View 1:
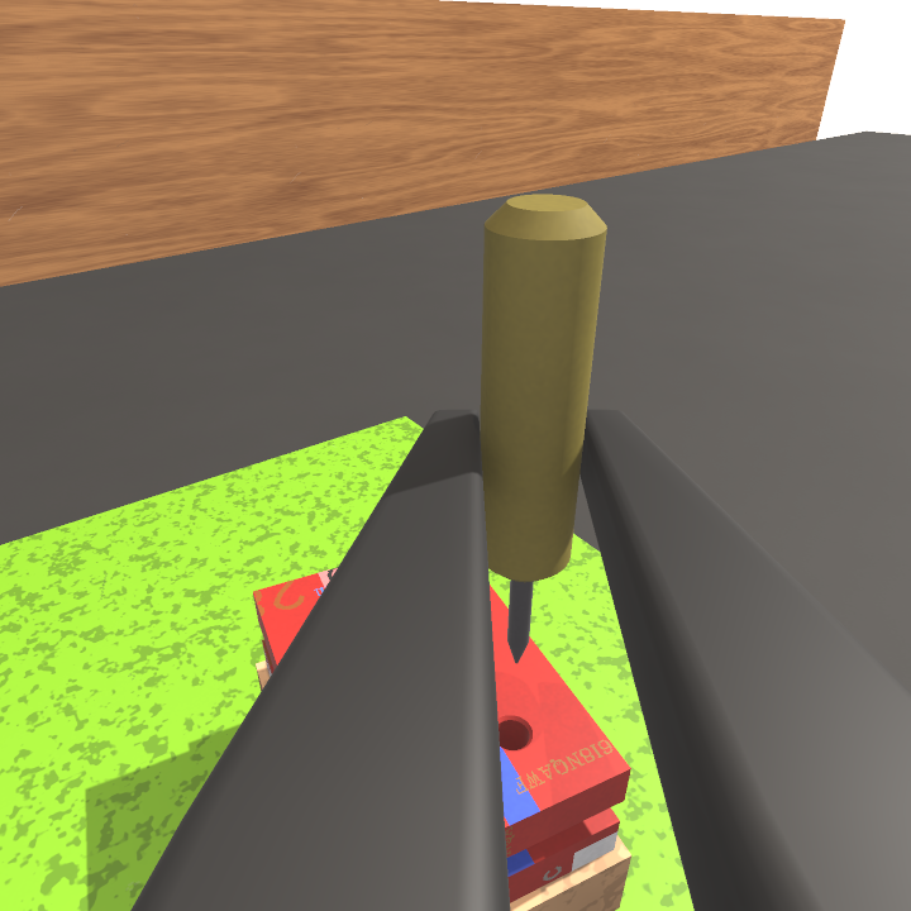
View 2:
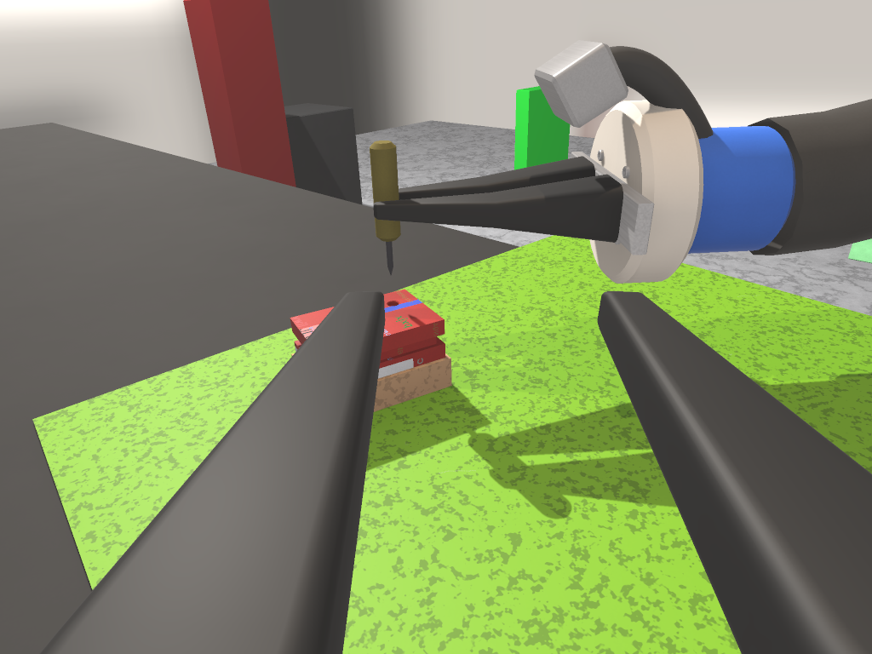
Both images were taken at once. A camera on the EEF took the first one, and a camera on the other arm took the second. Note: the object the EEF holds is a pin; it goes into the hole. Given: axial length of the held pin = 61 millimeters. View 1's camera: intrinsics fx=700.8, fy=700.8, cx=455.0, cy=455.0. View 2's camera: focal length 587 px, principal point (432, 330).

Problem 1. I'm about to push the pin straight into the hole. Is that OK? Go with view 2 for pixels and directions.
Yes. It's lined up and straight, so guide it straight in.
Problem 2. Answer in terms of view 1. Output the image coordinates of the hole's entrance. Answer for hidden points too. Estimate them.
(511, 732)
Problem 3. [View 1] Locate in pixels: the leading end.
(516, 662)
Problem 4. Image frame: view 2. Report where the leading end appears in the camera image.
(391, 275)
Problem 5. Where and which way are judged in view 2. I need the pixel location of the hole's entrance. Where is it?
(393, 303)
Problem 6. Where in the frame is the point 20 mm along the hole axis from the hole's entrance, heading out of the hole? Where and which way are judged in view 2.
(390, 264)
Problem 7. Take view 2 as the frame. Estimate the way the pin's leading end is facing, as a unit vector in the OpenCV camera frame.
[0.03, 0.88, 0.47]
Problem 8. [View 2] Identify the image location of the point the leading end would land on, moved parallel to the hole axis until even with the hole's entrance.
(393, 303)
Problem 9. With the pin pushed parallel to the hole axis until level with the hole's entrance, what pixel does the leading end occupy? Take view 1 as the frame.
(511, 733)
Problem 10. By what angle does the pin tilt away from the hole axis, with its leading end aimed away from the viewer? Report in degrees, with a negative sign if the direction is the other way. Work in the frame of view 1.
1
